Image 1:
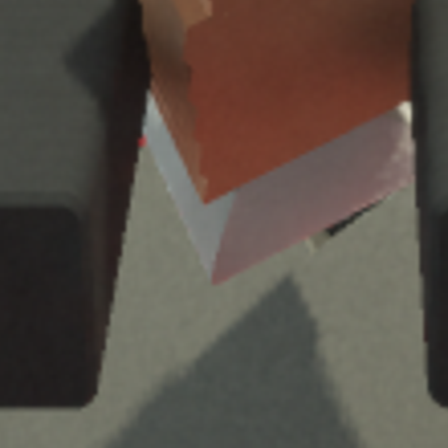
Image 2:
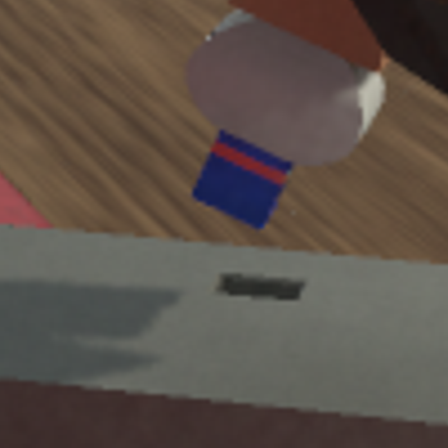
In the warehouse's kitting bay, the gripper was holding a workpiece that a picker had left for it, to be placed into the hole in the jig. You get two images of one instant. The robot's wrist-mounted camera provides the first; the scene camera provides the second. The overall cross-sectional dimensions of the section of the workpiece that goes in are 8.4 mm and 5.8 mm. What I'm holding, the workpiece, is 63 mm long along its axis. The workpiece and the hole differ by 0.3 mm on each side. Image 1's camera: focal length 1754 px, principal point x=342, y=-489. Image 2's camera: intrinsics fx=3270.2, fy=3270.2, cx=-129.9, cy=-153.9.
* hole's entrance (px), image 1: x=338, y=185
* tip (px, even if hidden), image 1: x=289, y=208
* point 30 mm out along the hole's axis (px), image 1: x=211, y=108
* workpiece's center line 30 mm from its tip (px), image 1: x=279, y=38
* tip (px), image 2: x=230, y=207
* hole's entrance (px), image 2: x=257, y=286
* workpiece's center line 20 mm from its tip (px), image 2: x=304, y=43
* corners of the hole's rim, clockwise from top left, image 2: x=221, y=273, x=303, y=281, x=294, y=299, x=211, y=291
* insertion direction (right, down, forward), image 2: [-0.01, 0.98, 0.19]
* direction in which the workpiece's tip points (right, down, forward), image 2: [-0.36, 0.90, 0.26]
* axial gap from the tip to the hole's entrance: 9 mm
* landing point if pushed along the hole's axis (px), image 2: x=228, y=290
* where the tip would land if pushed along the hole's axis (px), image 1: x=325, y=227

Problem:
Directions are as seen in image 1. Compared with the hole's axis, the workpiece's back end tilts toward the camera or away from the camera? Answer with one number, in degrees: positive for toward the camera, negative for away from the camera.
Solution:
10

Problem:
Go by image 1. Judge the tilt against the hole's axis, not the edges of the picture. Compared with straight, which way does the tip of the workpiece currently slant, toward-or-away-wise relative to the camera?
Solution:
Away from the camera

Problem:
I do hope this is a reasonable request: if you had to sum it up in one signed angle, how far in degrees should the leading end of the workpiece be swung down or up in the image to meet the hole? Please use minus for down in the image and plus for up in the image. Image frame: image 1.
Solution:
+19°

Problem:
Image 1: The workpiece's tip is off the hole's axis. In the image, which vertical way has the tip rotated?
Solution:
Down
